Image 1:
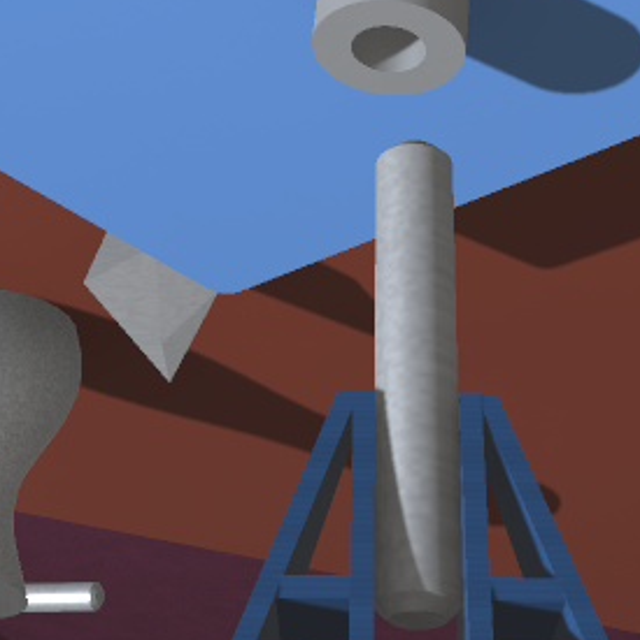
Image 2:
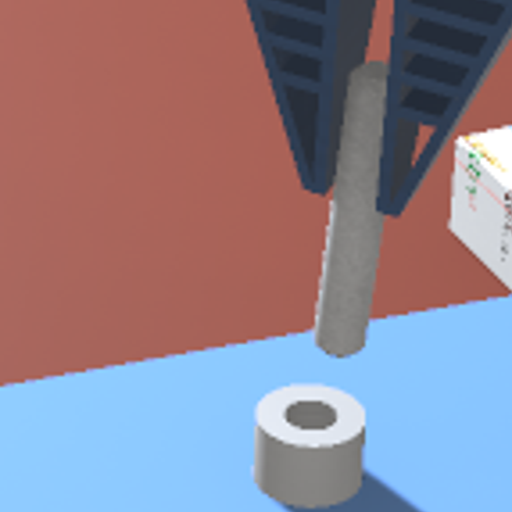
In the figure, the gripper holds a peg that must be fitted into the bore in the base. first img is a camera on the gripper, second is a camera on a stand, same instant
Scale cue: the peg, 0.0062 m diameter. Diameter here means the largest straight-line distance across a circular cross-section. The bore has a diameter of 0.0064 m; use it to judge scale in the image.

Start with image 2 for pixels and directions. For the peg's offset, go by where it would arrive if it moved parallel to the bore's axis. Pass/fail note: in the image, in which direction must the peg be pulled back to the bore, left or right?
Left
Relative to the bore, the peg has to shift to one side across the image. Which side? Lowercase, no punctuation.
left
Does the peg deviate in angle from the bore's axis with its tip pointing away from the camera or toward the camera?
away
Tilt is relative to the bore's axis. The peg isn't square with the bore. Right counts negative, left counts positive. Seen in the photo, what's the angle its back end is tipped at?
-4°
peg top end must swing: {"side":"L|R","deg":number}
{"side":"L","deg":4}
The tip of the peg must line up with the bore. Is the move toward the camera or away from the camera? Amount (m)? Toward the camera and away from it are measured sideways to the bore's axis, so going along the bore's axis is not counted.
away, 0.001 m
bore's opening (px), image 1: [388, 49]
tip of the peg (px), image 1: [414, 154]
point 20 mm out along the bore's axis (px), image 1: [368, 250]
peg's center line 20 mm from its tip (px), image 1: [415, 376]
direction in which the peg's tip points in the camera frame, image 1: [0.01, -0.83, 0.55]
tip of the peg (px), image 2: [338, 347]
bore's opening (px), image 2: [310, 415]
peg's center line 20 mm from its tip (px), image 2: [358, 206]
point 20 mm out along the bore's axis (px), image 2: [318, 274]
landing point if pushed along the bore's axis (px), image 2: [333, 421]
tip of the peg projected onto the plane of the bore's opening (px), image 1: [422, 51]
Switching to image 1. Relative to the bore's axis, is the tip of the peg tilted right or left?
left
